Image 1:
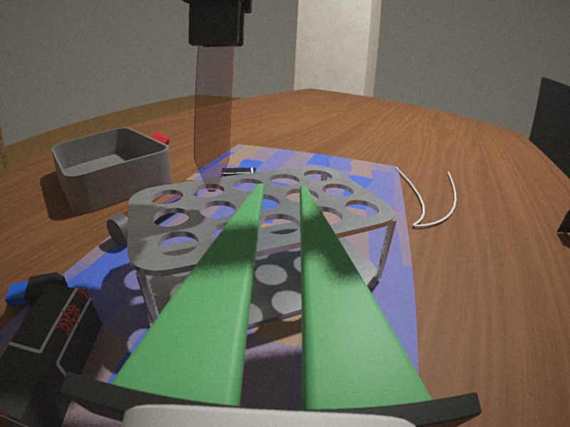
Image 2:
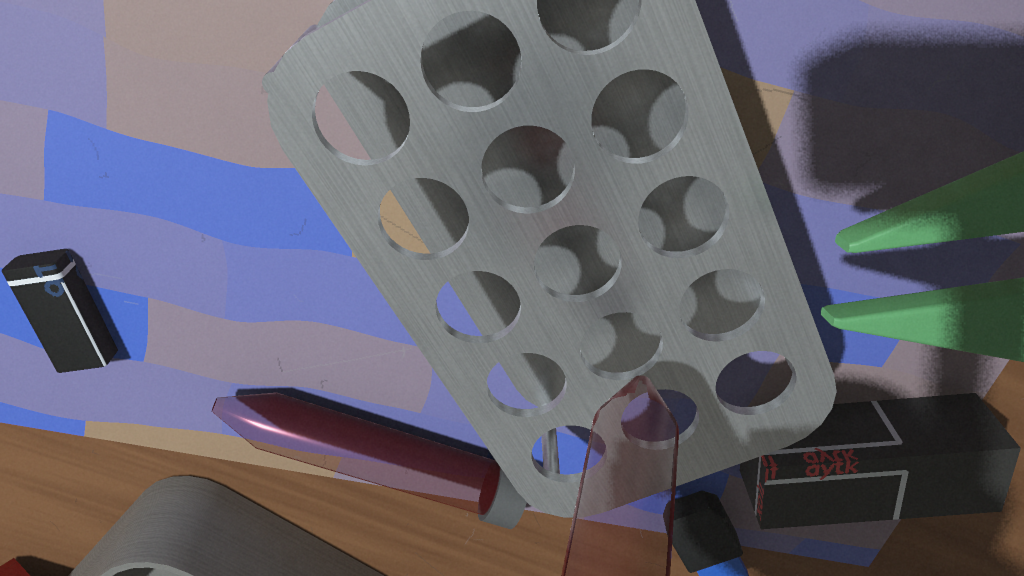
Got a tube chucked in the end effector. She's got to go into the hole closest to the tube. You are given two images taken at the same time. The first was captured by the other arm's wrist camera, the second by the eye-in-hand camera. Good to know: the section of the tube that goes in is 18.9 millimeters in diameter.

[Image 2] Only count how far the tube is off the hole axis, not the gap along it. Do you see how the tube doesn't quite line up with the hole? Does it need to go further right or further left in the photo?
It needs to go further left.

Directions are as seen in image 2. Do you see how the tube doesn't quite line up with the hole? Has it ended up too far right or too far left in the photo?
It's ended up too far right.

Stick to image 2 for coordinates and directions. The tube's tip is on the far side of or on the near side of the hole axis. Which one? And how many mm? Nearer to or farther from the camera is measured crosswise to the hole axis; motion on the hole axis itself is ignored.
2.6 mm to the far side

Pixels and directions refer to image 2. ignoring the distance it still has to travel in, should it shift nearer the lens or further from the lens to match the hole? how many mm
nearer the lens, 2.6 mm

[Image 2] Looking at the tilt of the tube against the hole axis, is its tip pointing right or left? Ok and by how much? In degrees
13 deg right

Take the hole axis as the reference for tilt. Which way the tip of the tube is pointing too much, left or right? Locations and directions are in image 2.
It points too much to the right.
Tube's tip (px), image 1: x=211, y=190
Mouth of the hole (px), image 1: x=217, y=208
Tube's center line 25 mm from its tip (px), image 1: x=212, y=143
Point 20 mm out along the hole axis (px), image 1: x=215, y=175
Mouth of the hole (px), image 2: x=621, y=347
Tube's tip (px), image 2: x=641, y=383
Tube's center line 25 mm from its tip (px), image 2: x=631, y=454
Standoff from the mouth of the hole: 12.5 mm
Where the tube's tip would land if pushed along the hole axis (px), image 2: x=634, y=353
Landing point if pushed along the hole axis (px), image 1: x=213, y=211

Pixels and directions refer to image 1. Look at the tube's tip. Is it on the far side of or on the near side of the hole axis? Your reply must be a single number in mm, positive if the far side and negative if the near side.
-2.7

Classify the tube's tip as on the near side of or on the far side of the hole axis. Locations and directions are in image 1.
Near side

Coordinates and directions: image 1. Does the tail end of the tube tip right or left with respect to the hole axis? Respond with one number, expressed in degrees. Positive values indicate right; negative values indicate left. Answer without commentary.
3

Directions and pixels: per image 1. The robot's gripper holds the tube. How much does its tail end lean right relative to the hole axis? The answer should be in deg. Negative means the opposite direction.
3
